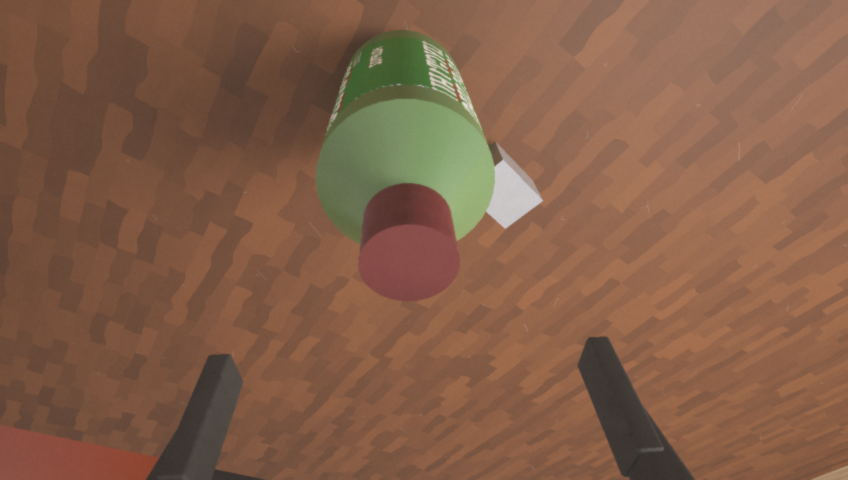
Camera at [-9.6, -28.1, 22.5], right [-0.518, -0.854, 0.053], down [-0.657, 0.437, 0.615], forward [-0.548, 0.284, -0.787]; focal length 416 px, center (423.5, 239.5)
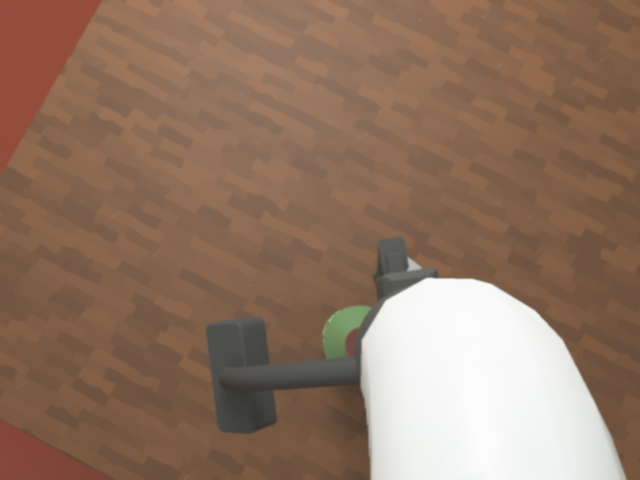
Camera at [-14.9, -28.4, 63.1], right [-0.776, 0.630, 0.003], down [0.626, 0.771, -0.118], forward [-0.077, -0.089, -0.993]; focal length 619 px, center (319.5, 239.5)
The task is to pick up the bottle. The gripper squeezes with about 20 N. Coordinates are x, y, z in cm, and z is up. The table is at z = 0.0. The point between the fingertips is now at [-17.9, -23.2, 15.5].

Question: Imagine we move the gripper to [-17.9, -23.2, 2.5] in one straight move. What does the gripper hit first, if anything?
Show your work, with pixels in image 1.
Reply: Path of the gripper's tip: [412, 359] to [404, 149]
Height above the table: 15.5 cm to 2.5 cm
After 10.6 cm, the body of the gripper hits the bottle at [413, 301].
Answer: The bottle
